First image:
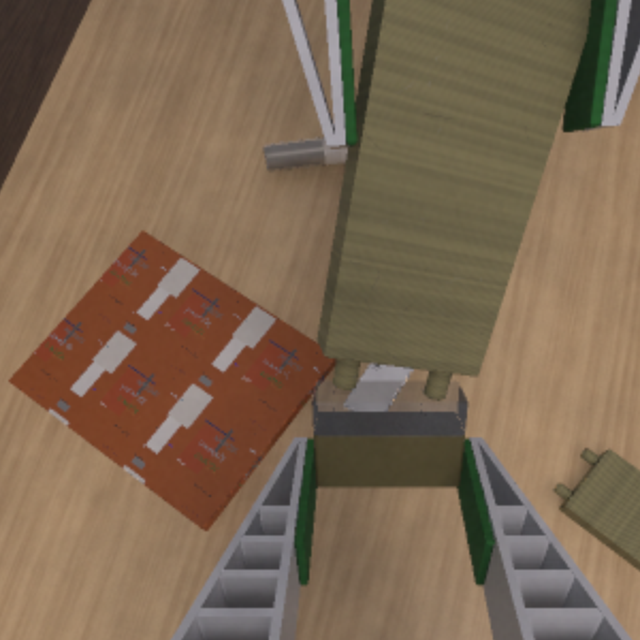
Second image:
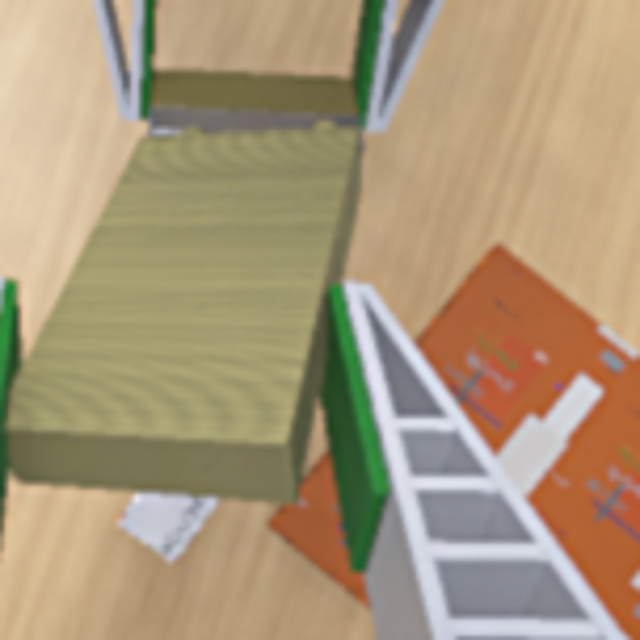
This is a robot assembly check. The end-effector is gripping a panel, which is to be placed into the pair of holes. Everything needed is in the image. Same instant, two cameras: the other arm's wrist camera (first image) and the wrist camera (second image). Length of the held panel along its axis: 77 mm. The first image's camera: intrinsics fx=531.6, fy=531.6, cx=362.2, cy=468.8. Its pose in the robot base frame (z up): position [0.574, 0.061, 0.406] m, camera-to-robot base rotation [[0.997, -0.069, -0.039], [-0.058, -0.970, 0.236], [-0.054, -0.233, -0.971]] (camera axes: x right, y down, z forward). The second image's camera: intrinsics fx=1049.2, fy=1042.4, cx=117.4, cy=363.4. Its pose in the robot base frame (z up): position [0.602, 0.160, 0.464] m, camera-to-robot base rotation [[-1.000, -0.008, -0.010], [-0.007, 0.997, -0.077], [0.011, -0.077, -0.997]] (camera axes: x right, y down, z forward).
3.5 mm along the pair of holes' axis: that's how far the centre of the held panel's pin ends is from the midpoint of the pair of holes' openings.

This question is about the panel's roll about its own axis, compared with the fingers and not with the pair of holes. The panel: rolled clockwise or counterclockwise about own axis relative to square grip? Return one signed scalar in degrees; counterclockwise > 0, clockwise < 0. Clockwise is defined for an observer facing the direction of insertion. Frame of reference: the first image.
13
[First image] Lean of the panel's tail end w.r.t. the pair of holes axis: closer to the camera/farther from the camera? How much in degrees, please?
1° farther
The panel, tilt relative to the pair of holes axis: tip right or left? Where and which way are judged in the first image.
left
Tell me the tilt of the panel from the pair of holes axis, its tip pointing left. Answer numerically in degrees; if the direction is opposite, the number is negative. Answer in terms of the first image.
11
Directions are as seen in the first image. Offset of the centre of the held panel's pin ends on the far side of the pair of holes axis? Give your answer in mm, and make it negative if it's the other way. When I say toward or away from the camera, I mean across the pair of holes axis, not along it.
-10.0
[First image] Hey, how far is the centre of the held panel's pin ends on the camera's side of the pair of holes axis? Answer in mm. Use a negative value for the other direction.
10.0
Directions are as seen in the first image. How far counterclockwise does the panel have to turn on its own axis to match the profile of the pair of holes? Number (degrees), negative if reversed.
-13
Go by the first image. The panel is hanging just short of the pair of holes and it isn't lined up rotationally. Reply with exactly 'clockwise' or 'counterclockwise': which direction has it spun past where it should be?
counterclockwise
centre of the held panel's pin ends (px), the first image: [389, 392]
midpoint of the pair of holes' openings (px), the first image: [389, 390]
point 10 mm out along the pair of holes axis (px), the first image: [390, 352]
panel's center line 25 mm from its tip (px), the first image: [416, 282]
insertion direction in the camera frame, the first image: [0.00, 0.87, 0.49]
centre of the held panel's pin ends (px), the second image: [258, 135]
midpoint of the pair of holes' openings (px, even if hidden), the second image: [251, 174]
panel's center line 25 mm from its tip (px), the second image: [229, 217]
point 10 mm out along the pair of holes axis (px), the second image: [251, 206]
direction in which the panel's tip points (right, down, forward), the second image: [0.27, -0.66, 0.70]
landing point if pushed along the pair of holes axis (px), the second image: [258, 125]
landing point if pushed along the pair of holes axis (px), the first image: [389, 406]
